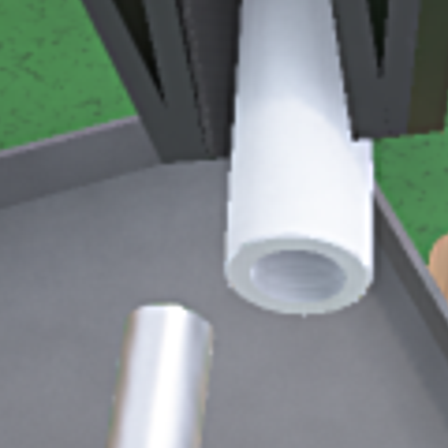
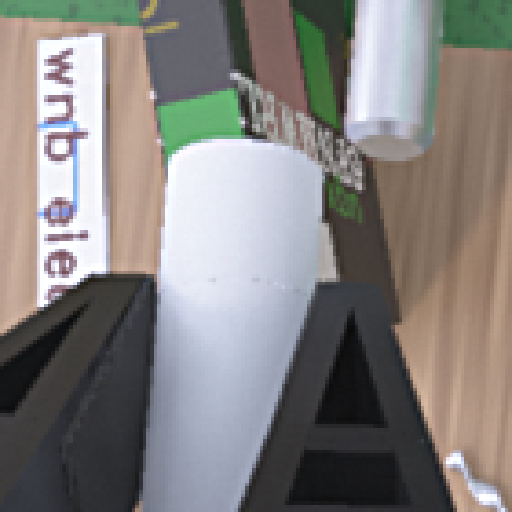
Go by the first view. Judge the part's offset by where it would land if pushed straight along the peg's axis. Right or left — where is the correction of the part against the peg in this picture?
Left
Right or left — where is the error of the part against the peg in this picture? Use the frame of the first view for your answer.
Right
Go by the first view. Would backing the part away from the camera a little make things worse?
No
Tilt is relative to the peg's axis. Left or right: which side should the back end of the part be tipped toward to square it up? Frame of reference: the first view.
Right
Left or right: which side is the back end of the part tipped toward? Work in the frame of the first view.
Left
